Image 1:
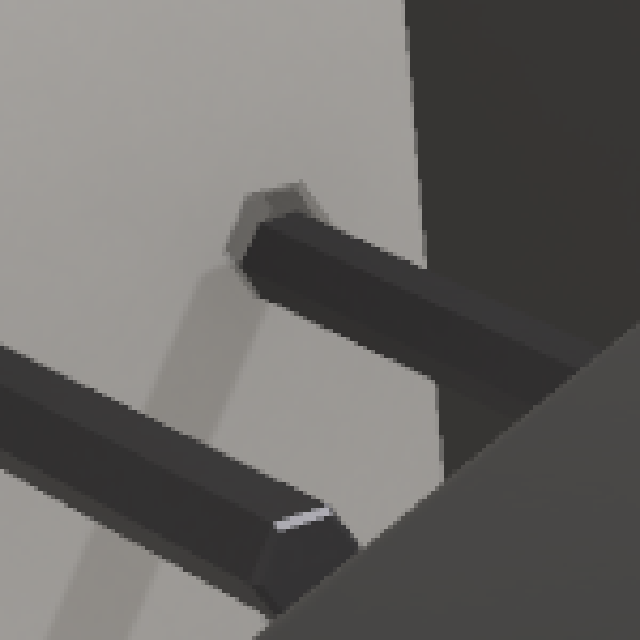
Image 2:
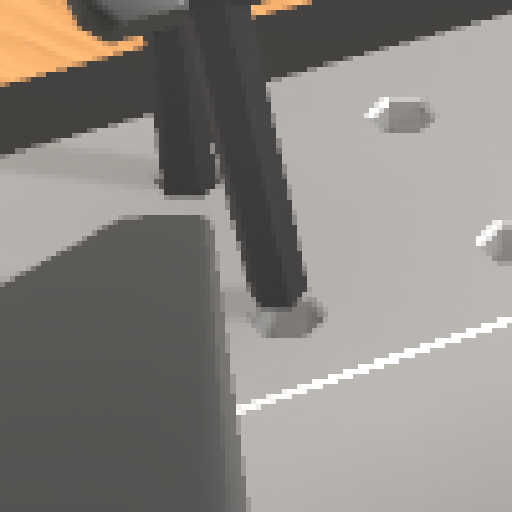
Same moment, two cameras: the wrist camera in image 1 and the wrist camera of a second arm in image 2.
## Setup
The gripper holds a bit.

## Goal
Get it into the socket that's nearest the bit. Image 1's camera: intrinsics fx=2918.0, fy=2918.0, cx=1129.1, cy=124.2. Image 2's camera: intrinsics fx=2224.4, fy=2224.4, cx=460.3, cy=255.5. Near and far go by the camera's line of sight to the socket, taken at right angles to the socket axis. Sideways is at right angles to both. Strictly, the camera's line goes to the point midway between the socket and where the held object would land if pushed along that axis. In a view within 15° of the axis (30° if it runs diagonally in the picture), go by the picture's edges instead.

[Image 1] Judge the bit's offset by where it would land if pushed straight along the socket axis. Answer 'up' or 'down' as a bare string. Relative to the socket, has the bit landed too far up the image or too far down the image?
down
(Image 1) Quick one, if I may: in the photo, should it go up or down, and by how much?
Up, 1 mm
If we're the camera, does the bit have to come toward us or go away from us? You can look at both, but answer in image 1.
away from us
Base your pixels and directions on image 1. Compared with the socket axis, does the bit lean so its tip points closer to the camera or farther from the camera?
closer
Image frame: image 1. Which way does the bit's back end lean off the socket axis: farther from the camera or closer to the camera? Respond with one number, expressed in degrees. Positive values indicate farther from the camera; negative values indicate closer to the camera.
12
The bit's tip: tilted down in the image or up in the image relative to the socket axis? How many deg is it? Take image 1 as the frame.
up, 3 degrees
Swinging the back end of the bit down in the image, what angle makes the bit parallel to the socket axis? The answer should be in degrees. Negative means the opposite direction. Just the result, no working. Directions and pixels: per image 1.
-3
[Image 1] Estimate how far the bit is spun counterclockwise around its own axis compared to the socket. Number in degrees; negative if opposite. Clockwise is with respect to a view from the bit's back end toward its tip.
0
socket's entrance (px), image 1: [279, 240]
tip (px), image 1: [275, 252]
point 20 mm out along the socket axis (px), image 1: [485, 318]
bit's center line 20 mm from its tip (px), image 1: [532, 372]
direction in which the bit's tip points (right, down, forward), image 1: [-0.80, -0.28, 0.53]
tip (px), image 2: [278, 291]
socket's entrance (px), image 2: [286, 315]
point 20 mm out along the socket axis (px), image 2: [270, 111]
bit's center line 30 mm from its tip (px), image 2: [219, 21]
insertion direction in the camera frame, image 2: [0.02, 0.80, 0.61]
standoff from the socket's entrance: 2 mm
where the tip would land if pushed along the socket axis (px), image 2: [280, 307]
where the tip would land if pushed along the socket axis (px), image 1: [259, 246]
